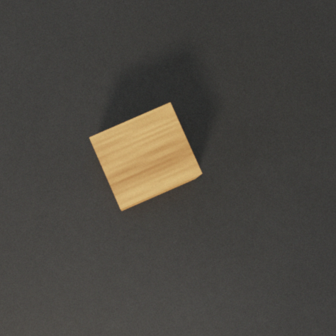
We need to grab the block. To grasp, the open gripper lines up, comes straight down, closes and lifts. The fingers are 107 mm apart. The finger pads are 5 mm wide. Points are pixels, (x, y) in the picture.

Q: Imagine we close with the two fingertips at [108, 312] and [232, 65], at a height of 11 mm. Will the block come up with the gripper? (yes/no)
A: no
